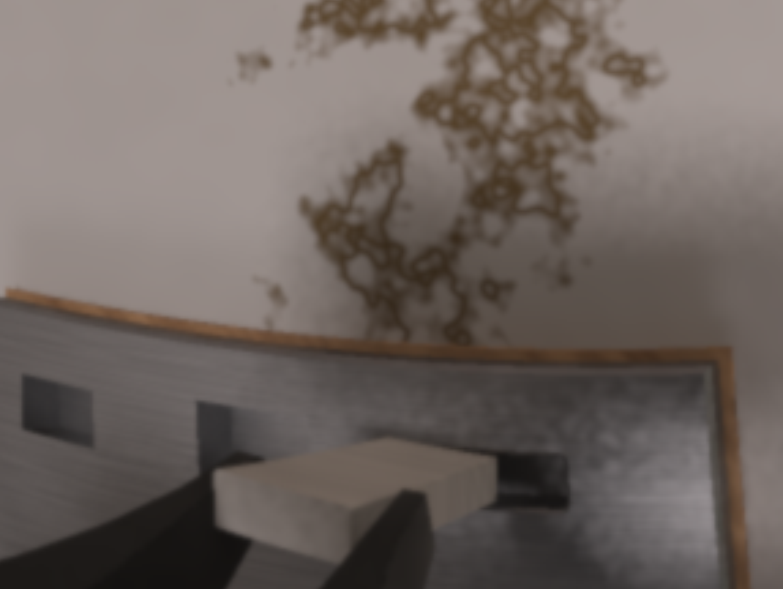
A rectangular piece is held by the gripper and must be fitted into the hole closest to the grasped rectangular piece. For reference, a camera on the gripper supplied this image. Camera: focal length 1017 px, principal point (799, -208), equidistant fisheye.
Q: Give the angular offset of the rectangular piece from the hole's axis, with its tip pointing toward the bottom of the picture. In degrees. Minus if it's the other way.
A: +1

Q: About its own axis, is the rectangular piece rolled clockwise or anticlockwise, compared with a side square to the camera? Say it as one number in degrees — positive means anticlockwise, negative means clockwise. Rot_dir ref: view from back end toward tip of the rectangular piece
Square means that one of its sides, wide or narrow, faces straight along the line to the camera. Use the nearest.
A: -28

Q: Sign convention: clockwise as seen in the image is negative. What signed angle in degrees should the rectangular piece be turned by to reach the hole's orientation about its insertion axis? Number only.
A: 5

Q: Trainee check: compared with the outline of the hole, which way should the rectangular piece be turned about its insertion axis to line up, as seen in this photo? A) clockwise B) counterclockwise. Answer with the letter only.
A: B

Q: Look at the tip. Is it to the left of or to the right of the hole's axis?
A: Left

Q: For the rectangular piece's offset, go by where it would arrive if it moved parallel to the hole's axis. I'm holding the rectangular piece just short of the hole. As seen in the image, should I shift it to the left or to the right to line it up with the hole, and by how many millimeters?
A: To the right, 7.0 mm

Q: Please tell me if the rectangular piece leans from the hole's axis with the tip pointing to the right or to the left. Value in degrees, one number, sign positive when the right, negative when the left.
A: +4

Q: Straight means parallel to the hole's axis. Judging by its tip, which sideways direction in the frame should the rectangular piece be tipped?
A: Left
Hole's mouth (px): (500, 480)
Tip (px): (439, 470)
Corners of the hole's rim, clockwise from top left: (436, 449), (563, 456), (567, 510), (439, 502)
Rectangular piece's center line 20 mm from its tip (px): (354, 496)
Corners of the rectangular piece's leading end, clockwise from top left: (385, 436), (497, 457), (495, 502), (383, 480)
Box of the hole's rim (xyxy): [436, 449, 567, 510]
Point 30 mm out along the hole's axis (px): (397, 538)
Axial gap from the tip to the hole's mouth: 0.6 mm
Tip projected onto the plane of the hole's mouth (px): (441, 469)
